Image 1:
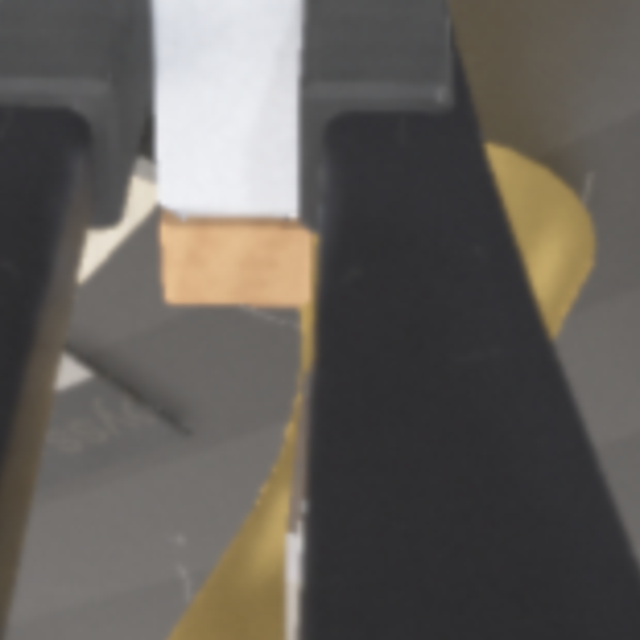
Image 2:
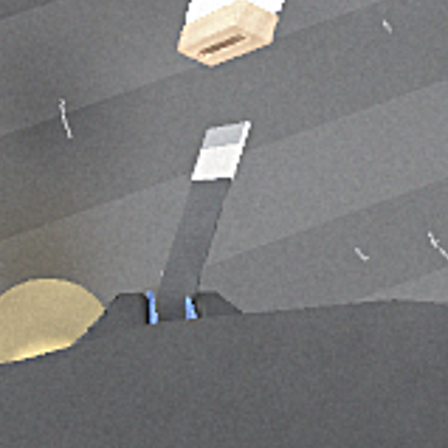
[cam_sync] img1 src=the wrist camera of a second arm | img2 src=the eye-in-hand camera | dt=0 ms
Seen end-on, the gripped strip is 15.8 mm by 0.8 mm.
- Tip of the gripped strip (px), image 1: (301, 448)
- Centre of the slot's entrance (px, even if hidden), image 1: (248, 200)
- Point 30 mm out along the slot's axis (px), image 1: (258, 568)
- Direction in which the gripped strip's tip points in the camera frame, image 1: [0.00, -0.91, -0.41]
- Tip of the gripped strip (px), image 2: (227, 126)
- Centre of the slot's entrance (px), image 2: (221, 46)
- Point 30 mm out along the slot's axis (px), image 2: (176, 201)
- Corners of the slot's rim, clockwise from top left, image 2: (196, 53), (239, 35), (248, 39), (204, 57)
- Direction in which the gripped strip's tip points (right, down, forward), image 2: [0.30, -0.95, 0.04]
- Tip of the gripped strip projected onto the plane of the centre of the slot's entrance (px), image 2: (250, 48)
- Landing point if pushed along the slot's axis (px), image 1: (299, 246)
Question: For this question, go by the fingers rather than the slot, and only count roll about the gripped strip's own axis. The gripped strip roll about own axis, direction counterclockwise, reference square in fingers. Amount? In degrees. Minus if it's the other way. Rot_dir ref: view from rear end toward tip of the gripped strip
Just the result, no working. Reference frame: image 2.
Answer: -21
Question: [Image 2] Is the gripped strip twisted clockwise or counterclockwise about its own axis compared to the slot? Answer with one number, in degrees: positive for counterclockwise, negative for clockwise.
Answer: +2
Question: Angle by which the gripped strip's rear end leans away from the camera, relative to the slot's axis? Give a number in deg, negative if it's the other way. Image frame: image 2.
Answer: +2
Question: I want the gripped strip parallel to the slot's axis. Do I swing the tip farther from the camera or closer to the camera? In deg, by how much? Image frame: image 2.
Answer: 2° farther
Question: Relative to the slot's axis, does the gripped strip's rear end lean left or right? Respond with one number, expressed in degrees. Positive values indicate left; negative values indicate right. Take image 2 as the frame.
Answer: +1
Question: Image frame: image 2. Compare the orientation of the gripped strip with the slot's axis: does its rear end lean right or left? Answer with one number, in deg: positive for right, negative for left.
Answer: -1
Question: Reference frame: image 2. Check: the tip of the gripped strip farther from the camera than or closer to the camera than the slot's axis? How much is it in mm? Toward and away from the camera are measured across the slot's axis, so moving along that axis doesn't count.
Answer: 3.4 mm closer
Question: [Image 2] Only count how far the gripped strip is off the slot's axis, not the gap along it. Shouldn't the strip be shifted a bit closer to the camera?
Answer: No
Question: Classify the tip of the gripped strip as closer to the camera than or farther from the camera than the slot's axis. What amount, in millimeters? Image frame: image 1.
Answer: 5.4 mm closer
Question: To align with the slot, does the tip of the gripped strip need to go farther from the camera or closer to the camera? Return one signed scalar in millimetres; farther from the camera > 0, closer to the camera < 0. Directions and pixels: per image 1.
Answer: +5.4
